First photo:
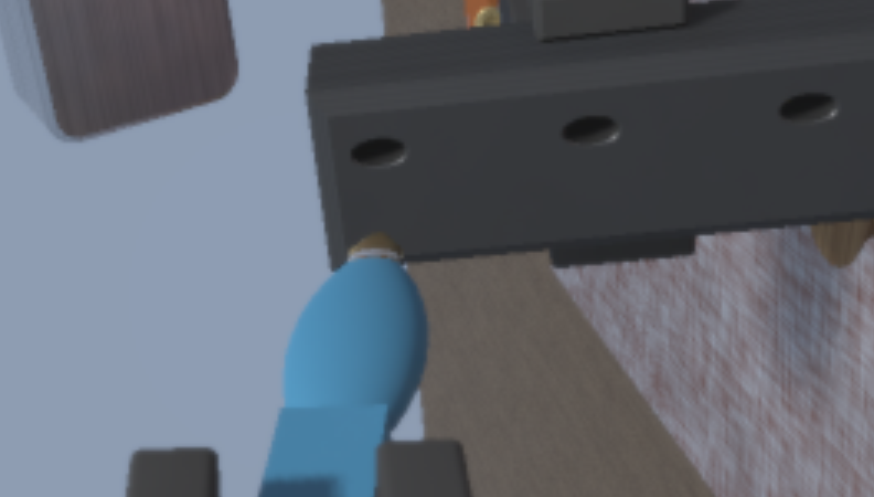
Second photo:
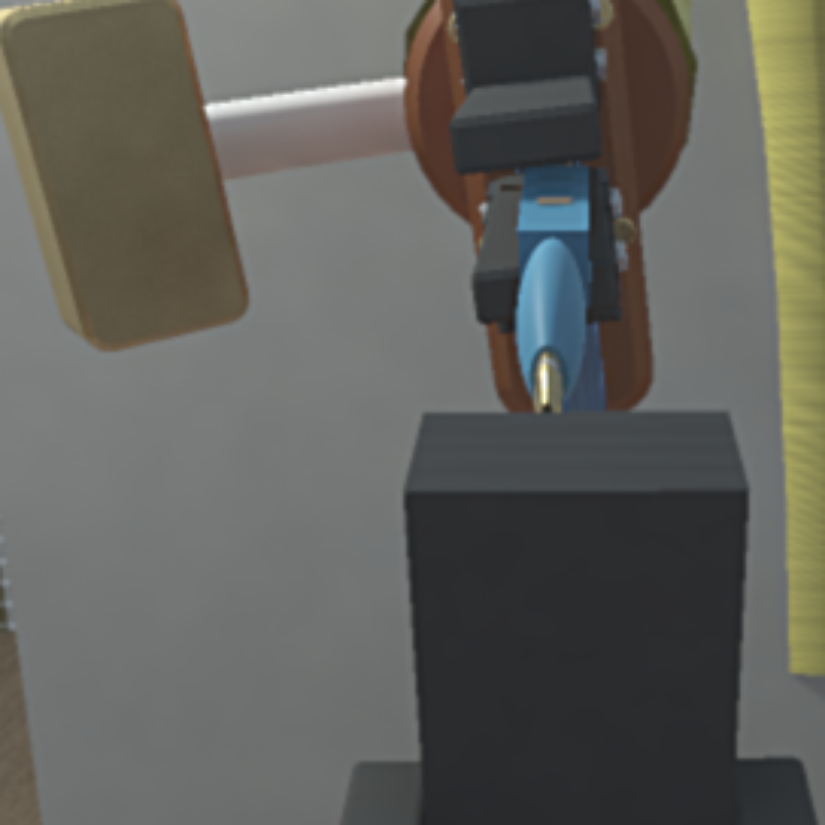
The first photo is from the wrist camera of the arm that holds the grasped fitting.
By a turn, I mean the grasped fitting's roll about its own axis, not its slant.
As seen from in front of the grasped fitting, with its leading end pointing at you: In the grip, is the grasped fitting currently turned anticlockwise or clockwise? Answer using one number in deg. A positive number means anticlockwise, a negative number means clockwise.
-6
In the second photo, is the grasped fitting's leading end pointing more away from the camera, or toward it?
toward
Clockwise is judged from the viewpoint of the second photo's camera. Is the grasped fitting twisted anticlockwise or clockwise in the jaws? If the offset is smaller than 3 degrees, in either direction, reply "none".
clockwise
